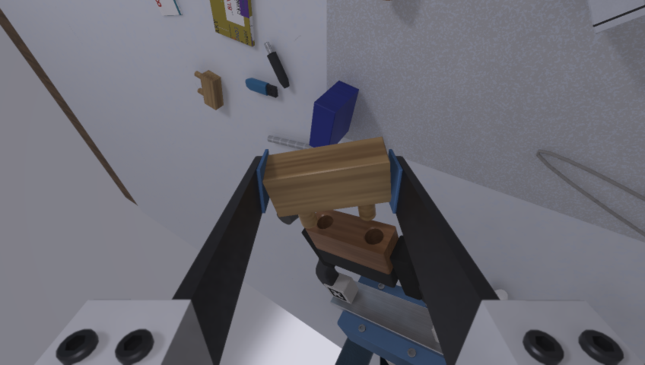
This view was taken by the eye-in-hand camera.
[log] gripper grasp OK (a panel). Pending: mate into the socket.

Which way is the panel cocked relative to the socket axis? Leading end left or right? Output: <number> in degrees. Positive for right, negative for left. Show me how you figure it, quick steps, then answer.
Leading end at (338, 218)
30 mm back along its center line: (326, 169)
If it were straight, that would be at (315, 169)
The difference has a component of 9.8 px right
At about 2.66 px/mm, that's 9.8 / 2.66 = 3.7 mm
Its tail end leans asin(3.7 / 30) = 7° that way, so its leading end points left
=> -7

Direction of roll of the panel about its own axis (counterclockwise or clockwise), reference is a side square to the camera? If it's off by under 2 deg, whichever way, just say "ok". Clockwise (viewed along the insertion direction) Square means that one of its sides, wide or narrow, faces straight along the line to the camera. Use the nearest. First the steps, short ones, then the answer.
Across its leading end, its midline runs from (302, 223) to (375, 213)
Square to the camera, that would run from (302, 227) to (374, 210)
So it's rolled about 7° clockwise
=> clockwise

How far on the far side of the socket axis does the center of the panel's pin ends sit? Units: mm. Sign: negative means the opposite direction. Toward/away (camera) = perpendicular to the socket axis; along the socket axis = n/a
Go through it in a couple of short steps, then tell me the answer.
Leading end at (338, 218), socket at (347, 227)
Gap along the axis ≈ 5.5 mm
Pushed straight in, it lands at (341, 226)
Its miss has a component of 3.9 px farther from the camera
Scale that way ≈ 1.69 px/mm
Offset = 3.9 / 1.69 = 2.3 mm
=> 2.3

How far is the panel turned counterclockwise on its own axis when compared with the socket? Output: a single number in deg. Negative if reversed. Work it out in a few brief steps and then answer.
Across its leading end, its midline runs from (302, 223) to (375, 213)
Matched to the socket, that would run from (308, 207) to (372, 231)
So it's rolled about 33° counterclockwise
=> 33

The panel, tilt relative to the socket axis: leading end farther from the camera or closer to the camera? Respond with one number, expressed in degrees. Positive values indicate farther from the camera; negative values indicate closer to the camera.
4

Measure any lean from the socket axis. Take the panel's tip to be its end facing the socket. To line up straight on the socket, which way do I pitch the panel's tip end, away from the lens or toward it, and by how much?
Toward the lens, 4°

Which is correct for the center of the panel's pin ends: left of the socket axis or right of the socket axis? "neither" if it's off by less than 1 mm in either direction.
left
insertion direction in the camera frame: [0.32, 0.70, 0.63]
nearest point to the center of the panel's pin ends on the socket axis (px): (344, 220)
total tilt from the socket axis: 8 deg
